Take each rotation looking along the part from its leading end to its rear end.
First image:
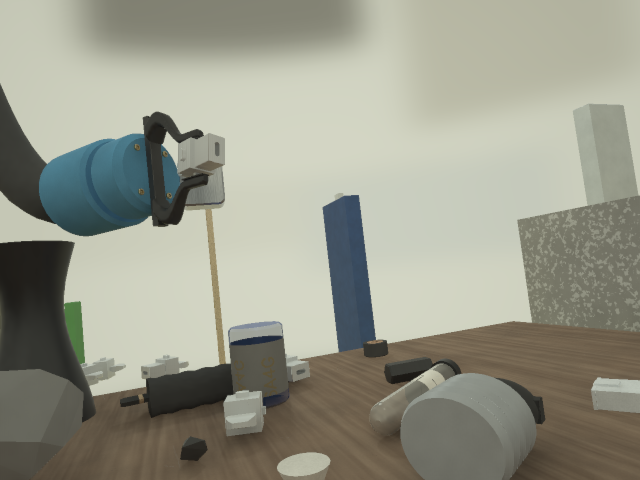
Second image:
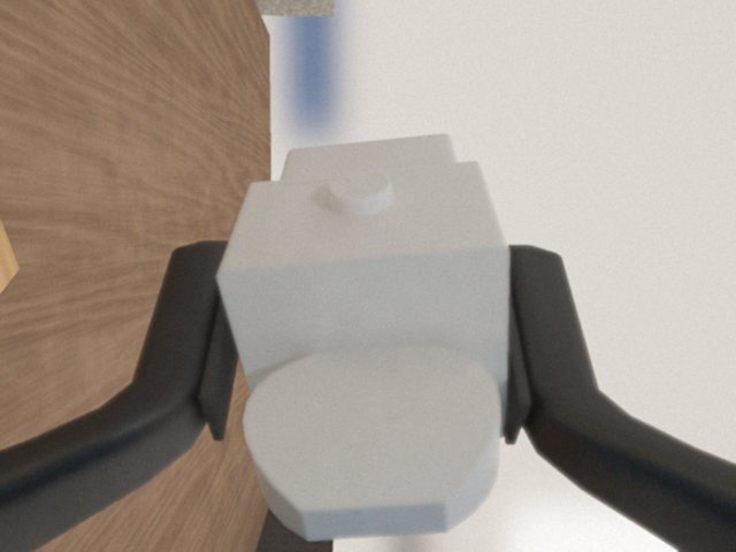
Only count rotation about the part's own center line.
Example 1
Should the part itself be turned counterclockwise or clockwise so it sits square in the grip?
counterclockwise
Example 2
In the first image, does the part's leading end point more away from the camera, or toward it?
toward
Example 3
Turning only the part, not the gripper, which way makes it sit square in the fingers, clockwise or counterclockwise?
counterclockwise
